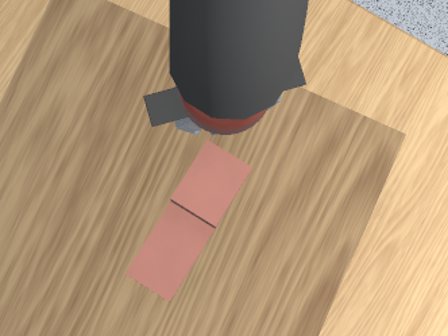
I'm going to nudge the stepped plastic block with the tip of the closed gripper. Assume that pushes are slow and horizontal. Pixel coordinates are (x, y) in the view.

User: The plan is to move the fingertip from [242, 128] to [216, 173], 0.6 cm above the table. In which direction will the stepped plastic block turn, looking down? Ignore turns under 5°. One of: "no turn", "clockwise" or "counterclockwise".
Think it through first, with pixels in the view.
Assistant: In the view, it goes mostly down.
The center of mass is at [195, 210].
The push's line passes through the center of mass.
Pushing down, through the center of mass, slides it with almost no turn.
Answer: no turn
